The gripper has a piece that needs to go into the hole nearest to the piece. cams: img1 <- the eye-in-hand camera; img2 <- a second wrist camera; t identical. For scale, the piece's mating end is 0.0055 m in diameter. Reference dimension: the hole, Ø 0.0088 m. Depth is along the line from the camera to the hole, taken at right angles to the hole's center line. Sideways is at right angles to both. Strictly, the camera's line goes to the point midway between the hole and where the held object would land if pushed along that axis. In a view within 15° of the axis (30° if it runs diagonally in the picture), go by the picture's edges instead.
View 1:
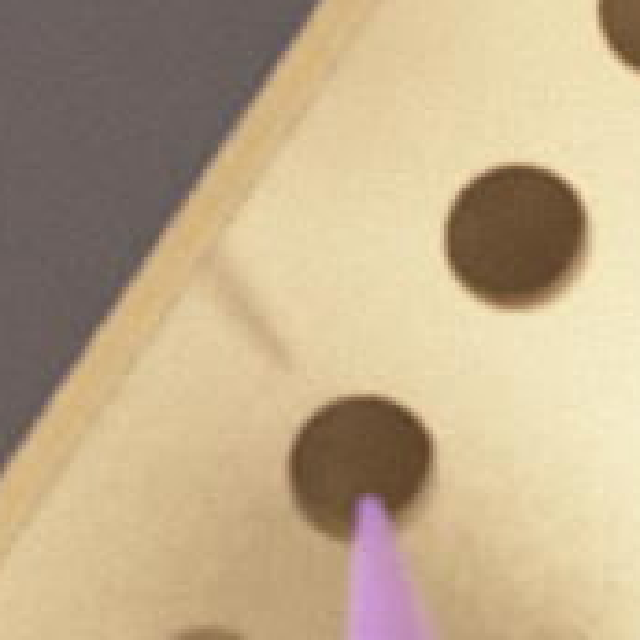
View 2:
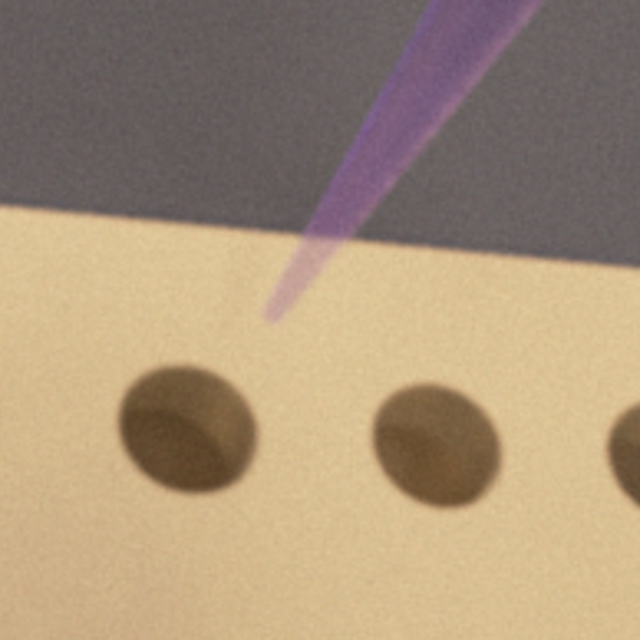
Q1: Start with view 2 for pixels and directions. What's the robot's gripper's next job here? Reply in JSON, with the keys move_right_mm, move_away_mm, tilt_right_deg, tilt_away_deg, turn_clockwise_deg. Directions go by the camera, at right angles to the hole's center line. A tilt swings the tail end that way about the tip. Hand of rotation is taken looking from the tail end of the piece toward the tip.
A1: {"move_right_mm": -0.3, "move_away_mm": -0.7, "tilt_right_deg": 0, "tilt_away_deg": 0, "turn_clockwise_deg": 0}
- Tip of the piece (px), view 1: [370, 507]
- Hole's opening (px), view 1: [362, 469]
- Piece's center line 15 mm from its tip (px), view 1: [381, 576]
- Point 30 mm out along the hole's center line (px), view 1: [381, 599]
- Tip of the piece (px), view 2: [272, 315]
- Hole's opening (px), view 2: [189, 428]
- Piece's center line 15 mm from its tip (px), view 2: [362, 180]
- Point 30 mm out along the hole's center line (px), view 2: [361, 170]
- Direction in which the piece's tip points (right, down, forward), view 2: [-0.45, 0.54, 0.72]
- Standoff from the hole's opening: 13.5 mm
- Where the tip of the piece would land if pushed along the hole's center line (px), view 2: [199, 423]
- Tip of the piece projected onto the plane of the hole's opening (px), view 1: [363, 455]
